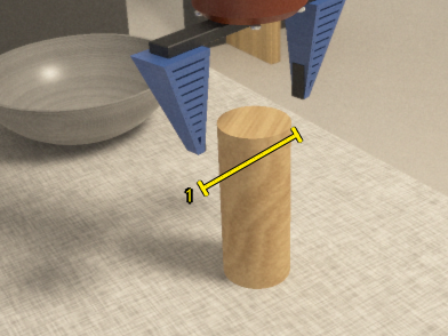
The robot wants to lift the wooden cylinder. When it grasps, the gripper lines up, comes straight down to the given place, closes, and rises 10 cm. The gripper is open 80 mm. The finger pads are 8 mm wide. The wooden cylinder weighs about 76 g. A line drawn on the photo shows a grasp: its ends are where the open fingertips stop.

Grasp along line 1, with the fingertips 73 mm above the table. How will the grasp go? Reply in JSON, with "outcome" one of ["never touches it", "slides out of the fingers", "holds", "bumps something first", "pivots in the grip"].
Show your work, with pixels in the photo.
Open fingertips: (202, 188) and (296, 134)
Way in: clear.
The fingers overlap it by 26 mm from their tips.
Width at the pads: 40 mm
Once gripped, the pads press on it head-on.
Weight: about 76 g
Center of mass: (255, 198), 3 mm horizontally from the middle of where it's gripped
The pads can hold that.
Answer: {"outcome": "holds"}
